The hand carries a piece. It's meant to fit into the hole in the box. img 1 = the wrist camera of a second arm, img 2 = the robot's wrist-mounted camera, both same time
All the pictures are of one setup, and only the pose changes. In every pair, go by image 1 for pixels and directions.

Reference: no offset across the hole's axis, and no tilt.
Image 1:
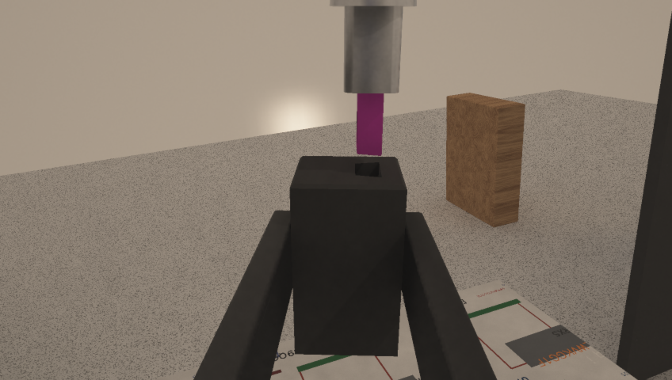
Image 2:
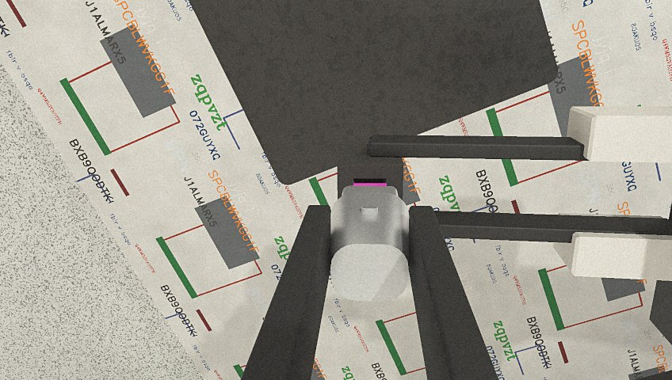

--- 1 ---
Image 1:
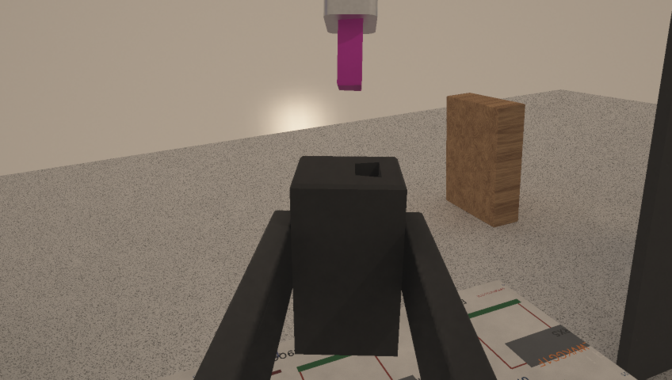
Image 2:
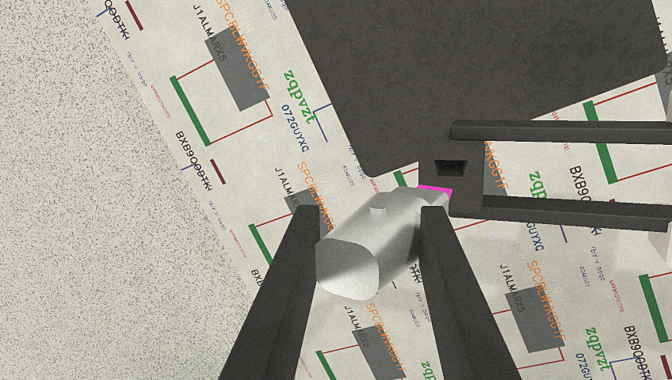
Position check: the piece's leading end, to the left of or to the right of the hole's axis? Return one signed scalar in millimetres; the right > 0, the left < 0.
-4.7
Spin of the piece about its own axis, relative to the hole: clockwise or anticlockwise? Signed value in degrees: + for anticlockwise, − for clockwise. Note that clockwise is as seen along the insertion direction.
-1
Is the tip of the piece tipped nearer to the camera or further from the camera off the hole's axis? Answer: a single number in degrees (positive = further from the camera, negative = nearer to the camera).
-16
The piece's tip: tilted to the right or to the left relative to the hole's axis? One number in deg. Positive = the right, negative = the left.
0
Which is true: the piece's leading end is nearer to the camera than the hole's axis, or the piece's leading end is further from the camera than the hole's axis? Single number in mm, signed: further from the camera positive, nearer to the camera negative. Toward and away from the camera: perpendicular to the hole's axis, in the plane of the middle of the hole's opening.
+4.1
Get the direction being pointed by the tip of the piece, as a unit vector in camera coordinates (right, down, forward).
[-0.02, 1.00, 0.08]

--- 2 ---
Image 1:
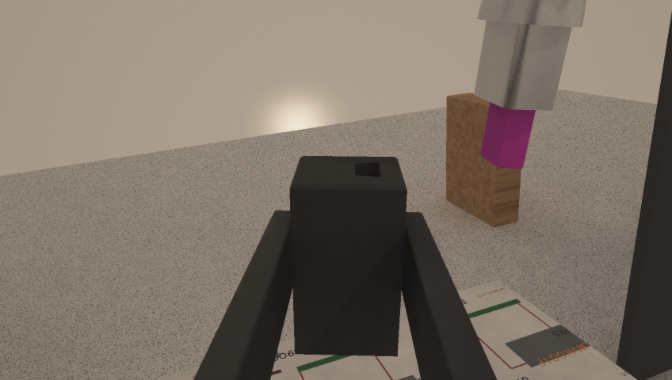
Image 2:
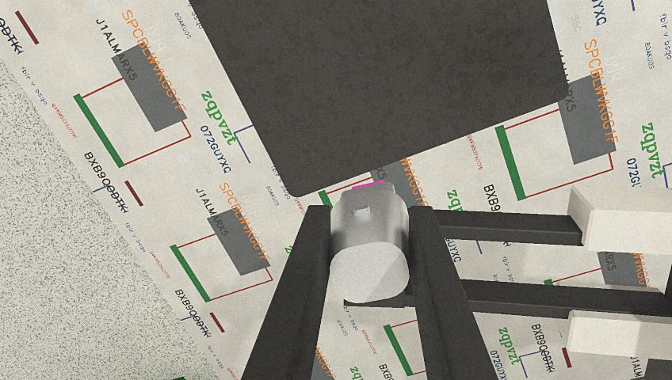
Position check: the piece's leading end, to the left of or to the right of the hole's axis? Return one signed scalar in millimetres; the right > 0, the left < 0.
+31.0
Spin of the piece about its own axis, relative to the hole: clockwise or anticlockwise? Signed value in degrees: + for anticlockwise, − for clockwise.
+13
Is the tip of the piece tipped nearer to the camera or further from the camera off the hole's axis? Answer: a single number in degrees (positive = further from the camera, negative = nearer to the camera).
+1
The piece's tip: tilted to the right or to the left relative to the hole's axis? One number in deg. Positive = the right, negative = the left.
-4
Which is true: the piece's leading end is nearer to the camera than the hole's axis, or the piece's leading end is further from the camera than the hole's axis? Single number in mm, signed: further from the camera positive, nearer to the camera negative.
+7.4
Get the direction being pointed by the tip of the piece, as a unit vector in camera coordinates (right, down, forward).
[-0.06, 0.93, 0.37]

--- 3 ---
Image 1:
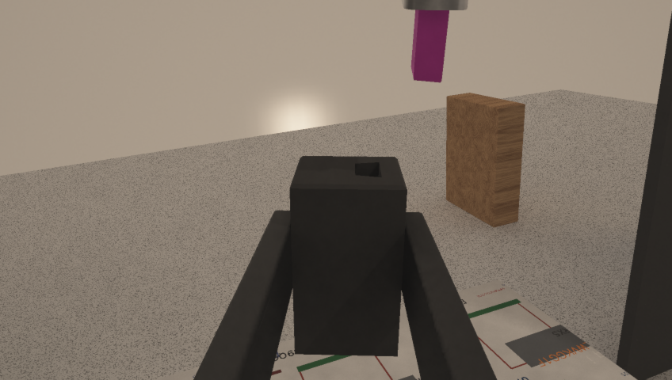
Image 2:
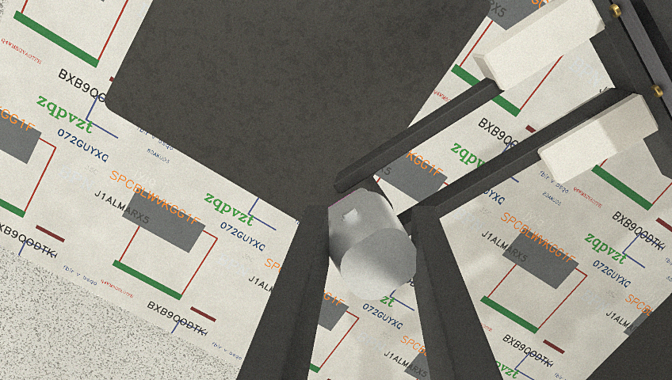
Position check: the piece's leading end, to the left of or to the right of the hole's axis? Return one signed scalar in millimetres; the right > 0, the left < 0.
+12.0
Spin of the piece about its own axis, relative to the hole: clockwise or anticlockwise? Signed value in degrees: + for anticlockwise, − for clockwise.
-3
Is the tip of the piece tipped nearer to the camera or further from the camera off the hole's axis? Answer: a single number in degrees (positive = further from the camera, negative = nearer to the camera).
+9
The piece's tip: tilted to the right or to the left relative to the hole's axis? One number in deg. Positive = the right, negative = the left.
-1
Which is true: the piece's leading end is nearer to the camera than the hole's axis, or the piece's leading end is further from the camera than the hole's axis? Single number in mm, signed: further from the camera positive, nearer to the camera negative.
-3.5
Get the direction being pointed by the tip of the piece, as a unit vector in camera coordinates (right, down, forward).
[0.00, 0.87, 0.50]

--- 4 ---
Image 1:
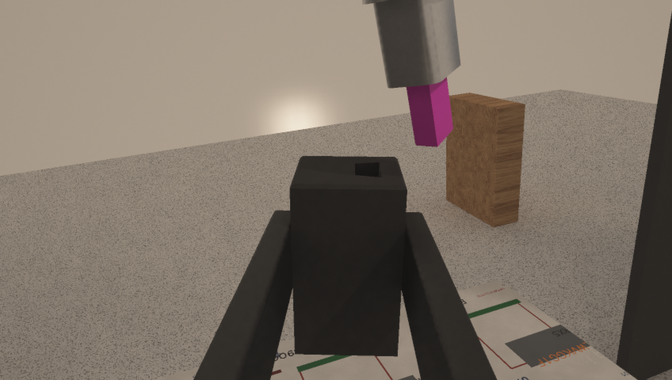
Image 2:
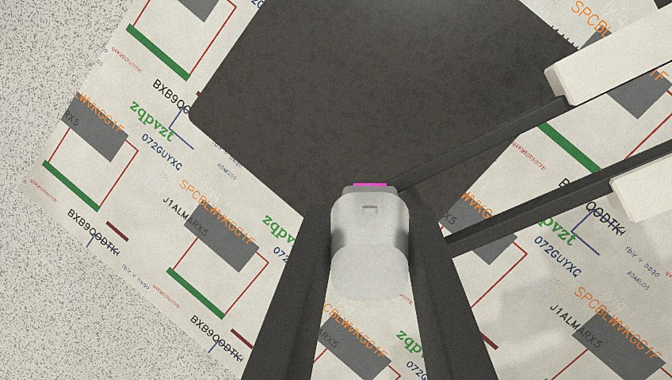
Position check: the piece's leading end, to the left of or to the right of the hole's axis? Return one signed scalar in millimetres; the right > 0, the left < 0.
+15.1
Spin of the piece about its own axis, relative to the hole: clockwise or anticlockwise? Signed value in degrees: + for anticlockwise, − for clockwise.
-28
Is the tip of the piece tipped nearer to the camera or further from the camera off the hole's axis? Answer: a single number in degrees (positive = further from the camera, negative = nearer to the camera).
+5
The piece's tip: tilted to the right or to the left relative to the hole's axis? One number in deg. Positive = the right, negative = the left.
+12
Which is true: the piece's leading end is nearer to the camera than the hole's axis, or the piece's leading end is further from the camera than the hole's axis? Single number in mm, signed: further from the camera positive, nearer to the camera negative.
-1.1
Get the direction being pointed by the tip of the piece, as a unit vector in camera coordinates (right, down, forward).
[0.21, 0.90, 0.38]

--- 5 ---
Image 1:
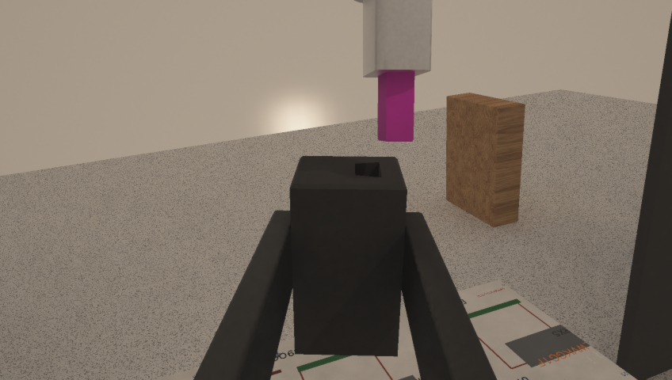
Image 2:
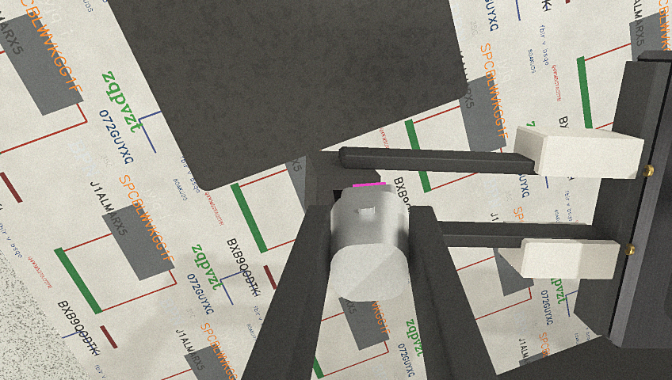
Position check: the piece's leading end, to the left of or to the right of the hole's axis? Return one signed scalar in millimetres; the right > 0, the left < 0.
+5.9
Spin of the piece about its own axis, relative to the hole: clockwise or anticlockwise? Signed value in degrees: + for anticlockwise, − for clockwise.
+9
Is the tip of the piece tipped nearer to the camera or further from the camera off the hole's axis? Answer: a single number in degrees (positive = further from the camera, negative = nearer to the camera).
-12
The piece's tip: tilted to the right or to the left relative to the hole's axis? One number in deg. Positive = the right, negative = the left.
+2
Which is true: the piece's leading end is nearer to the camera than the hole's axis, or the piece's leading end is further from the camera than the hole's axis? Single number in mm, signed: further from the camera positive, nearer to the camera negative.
-5.4
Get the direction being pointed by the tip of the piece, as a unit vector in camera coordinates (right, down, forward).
[0.01, 0.99, 0.14]
